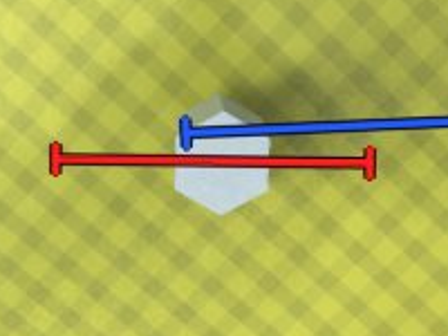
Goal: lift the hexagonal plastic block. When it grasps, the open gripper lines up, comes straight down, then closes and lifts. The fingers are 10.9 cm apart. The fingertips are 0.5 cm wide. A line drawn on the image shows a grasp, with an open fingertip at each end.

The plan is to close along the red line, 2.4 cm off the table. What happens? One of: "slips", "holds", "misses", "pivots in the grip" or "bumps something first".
holds
